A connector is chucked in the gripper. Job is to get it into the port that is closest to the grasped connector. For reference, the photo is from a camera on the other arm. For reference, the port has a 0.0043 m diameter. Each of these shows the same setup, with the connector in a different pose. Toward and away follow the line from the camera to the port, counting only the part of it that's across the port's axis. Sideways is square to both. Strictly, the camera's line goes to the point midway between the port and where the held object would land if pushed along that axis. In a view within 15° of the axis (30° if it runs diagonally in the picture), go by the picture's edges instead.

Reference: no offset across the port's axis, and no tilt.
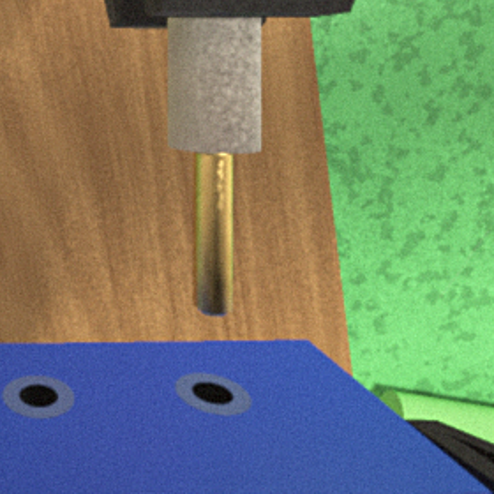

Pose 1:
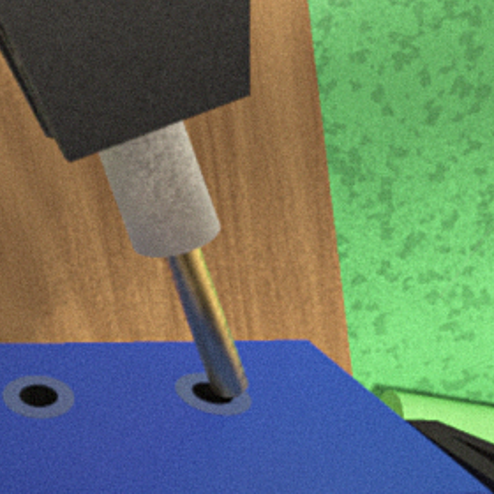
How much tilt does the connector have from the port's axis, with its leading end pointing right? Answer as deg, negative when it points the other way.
18
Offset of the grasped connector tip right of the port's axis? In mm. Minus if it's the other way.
2
